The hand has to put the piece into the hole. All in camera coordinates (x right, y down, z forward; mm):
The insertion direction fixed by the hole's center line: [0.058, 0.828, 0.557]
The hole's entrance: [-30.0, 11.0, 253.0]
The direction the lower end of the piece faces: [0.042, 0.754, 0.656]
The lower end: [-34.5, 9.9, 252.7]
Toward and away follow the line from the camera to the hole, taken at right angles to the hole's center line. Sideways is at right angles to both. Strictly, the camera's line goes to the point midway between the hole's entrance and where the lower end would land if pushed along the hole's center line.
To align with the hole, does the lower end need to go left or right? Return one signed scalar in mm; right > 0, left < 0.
4.3

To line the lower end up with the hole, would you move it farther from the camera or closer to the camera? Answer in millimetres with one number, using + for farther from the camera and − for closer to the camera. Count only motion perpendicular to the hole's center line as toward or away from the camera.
-1.3

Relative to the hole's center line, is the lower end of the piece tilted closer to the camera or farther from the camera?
farther
